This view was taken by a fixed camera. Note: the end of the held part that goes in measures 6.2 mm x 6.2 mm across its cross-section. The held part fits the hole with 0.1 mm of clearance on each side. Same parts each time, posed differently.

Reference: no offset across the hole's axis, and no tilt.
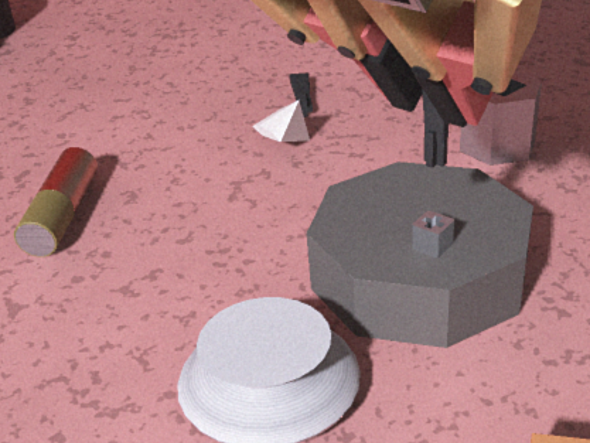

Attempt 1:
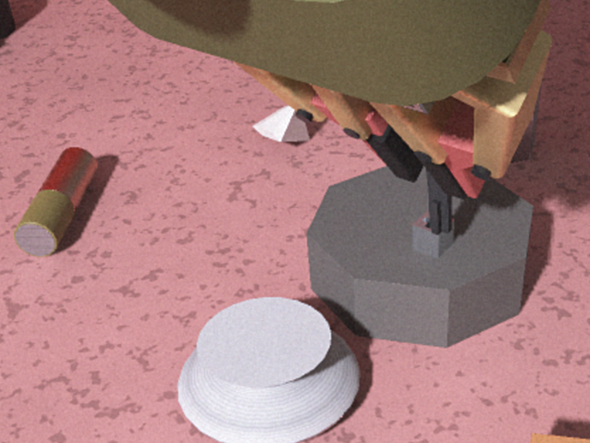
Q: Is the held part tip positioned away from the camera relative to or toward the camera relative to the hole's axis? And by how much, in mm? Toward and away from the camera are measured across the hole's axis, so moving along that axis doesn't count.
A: 3.9 mm toward

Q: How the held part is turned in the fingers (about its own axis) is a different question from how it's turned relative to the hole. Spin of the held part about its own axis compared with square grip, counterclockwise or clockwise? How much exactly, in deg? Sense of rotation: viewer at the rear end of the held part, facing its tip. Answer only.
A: 0 degrees

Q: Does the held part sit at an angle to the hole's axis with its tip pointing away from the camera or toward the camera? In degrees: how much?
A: 1 degree toward

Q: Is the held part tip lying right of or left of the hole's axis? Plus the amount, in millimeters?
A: 2.1 mm right

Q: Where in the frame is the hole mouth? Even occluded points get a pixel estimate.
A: [433, 222]

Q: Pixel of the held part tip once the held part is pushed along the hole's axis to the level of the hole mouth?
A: [440, 230]

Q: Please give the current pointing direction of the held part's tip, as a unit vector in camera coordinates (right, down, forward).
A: [0.07, 0.78, 0.62]

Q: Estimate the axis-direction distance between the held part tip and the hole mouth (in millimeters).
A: 0.3

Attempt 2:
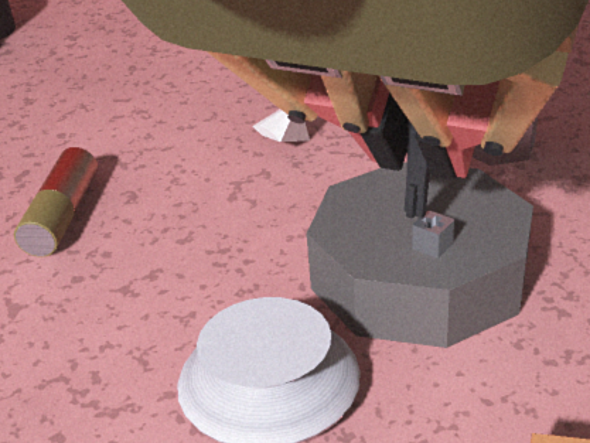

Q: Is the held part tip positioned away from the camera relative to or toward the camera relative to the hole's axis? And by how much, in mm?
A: 3.3 mm away

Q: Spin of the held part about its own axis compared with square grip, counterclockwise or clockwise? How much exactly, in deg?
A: 14 degrees clockwise

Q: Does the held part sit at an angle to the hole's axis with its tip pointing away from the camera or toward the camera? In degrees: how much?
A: 2 degrees toward

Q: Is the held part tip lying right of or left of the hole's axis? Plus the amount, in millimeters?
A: 5.4 mm left

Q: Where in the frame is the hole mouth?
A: [433, 222]

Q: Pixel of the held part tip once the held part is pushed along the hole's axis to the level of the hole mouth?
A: [414, 215]

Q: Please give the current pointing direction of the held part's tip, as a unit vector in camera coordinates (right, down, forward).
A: [-0.03, 0.79, 0.61]

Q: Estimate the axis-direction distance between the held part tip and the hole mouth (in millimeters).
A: 0.6

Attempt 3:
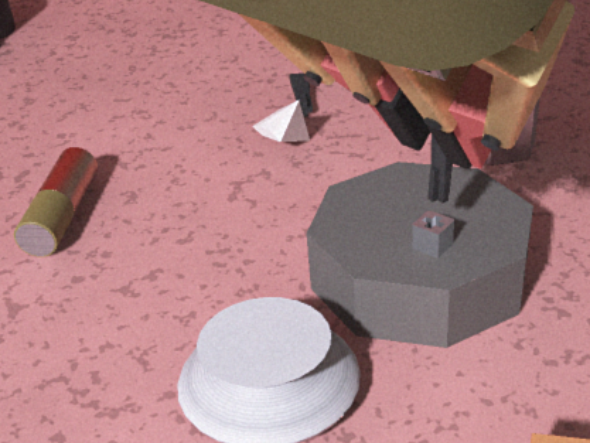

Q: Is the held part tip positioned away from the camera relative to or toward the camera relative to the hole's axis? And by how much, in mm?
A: 1.6 mm away

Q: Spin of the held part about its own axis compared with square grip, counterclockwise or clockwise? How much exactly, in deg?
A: 20 degrees clockwise

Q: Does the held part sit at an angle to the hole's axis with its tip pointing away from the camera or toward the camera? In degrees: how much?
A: 2 degrees away

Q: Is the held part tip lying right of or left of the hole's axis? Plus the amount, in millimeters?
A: 1.2 mm right

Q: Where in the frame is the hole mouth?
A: [433, 222]

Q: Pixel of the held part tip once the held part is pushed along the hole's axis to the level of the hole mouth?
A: [437, 218]

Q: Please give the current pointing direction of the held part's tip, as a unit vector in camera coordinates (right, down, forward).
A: [-0.01, 0.75, 0.67]

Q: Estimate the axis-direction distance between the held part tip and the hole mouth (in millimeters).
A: 7.3

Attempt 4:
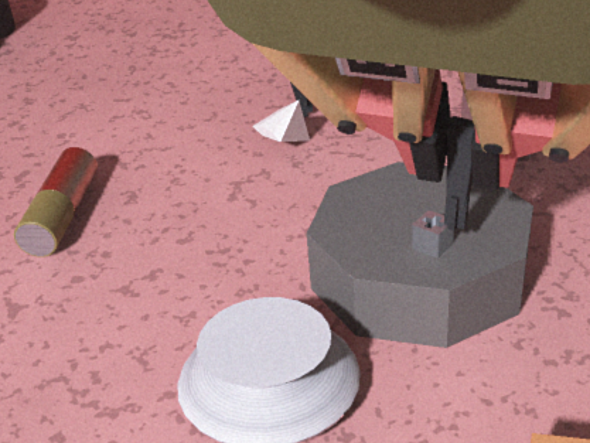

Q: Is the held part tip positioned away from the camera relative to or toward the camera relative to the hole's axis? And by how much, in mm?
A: 1.7 mm toward

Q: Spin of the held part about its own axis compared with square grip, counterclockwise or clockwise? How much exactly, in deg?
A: 13 degrees clockwise

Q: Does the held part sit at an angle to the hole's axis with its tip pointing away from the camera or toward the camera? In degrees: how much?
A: 2 degrees toward

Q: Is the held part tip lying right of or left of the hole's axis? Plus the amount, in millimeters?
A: 6.2 mm right

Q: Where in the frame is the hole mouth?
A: [433, 222]

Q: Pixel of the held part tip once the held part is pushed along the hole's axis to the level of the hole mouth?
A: [455, 226]

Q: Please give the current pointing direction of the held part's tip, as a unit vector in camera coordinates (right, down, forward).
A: [0.00, 0.79, 0.62]

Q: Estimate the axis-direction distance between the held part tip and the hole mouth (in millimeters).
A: 0.3

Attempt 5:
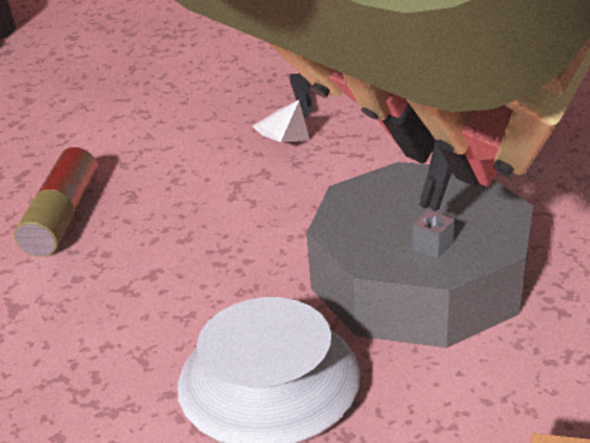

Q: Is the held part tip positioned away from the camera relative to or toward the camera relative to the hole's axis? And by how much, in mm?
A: 0.3 mm away

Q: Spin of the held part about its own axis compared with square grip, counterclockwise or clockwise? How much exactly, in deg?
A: 16 degrees clockwise

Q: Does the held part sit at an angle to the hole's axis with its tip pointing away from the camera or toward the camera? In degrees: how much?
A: 8 degrees away

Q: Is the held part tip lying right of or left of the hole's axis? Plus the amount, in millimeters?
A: 1.2 mm left

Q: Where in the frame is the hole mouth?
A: [433, 222]

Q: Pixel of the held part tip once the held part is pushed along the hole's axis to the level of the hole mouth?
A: [429, 221]

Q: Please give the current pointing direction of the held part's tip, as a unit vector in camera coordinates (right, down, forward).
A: [-0.17, 0.65, 0.74]

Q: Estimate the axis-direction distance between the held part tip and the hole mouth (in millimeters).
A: 5.9

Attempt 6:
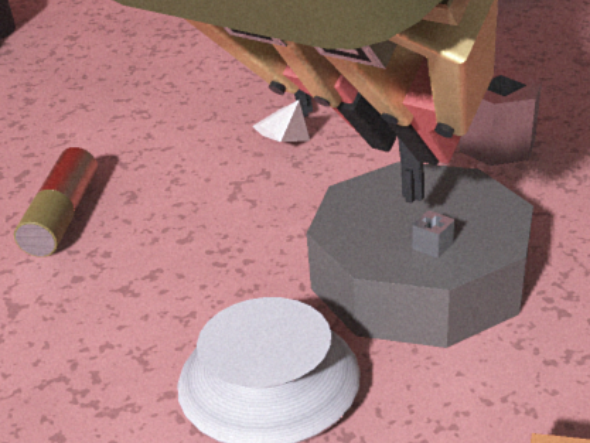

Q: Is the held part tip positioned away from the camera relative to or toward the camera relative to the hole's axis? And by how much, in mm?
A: 6.8 mm away

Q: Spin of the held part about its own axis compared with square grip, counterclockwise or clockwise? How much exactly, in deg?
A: 7 degrees counterclockwise

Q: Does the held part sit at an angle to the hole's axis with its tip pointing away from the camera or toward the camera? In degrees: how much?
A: 1 degree toward

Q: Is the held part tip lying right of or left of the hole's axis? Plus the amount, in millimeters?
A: 5.9 mm left

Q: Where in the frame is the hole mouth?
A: [433, 222]

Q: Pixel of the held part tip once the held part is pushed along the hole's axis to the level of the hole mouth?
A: [413, 208]

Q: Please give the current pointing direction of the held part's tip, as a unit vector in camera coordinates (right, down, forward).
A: [0.07, 0.78, 0.62]

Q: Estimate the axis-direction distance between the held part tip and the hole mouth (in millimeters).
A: 3.8

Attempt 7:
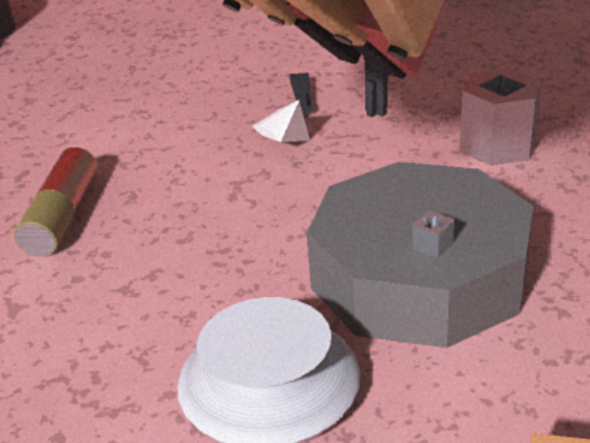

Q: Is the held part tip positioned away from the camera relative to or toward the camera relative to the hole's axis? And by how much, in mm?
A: 12.5 mm away

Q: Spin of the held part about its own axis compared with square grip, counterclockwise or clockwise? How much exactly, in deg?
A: 0 degrees

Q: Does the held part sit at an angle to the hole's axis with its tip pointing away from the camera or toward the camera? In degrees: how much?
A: 1 degree away

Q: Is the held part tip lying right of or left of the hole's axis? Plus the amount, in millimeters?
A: 16.3 mm left

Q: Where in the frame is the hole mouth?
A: [433, 222]

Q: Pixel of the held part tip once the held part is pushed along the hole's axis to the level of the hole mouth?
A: [377, 198]

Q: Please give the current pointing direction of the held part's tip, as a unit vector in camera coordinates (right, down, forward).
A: [0.00, 0.75, 0.66]

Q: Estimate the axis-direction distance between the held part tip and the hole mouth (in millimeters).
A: 28.0
